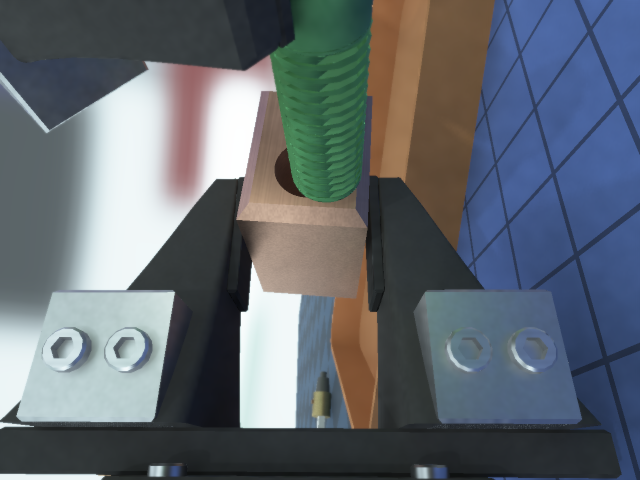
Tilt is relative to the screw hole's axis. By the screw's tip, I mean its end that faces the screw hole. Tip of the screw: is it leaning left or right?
Right.
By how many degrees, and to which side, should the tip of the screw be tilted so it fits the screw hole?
2° to the left
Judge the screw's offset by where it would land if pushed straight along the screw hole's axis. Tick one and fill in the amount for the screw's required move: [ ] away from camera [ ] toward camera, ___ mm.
Away from camera, 3.1 mm
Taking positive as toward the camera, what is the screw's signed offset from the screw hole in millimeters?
+3.1 mm
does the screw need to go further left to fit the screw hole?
yes
